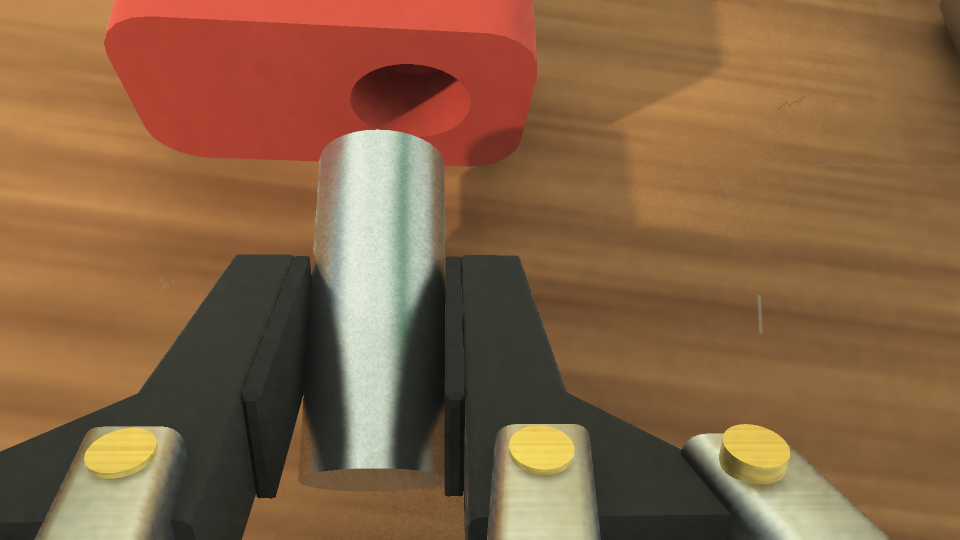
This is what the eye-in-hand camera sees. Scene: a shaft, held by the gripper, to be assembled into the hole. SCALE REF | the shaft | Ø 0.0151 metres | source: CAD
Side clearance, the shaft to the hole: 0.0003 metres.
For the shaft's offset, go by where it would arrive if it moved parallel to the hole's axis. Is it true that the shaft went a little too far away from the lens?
No

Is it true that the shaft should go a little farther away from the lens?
Yes

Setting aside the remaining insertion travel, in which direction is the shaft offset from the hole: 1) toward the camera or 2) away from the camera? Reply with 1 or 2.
1

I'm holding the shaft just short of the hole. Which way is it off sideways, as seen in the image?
Left.
